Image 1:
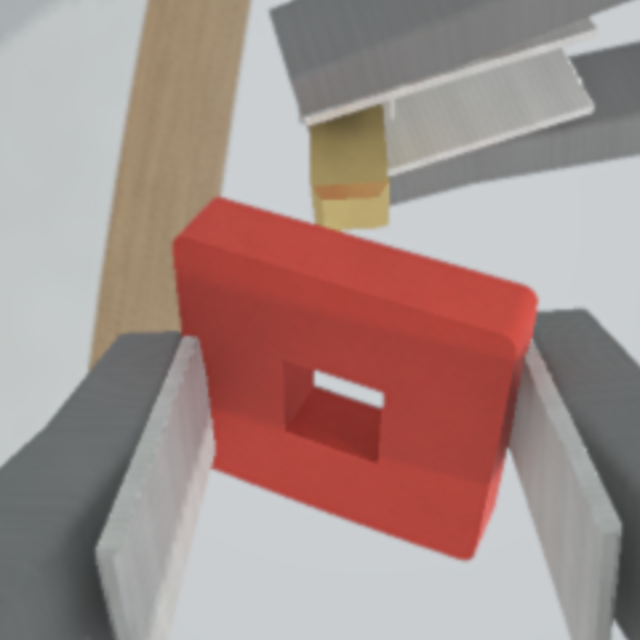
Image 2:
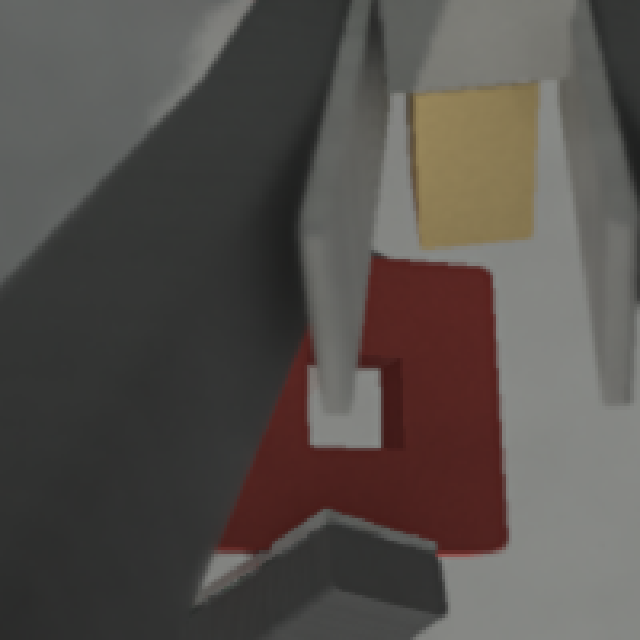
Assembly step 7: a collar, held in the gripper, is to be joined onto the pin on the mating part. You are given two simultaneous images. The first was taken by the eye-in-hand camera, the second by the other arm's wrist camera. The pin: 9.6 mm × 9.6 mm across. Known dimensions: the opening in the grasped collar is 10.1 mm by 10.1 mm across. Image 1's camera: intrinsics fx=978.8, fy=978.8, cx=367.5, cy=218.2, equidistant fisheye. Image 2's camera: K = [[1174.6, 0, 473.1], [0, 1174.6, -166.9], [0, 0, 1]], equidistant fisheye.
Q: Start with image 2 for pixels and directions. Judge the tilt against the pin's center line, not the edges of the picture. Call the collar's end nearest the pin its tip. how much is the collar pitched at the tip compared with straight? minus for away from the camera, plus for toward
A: +26°
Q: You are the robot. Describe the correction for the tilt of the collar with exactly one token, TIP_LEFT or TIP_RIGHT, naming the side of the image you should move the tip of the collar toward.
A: TIP_LEFT
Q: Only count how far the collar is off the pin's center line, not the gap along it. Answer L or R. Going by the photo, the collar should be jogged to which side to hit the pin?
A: R
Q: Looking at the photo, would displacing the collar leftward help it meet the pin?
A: No
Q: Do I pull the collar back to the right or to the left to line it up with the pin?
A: right
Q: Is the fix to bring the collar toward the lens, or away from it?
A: Away from the lens, 0.9 mm.
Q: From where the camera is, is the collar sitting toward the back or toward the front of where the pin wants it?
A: front
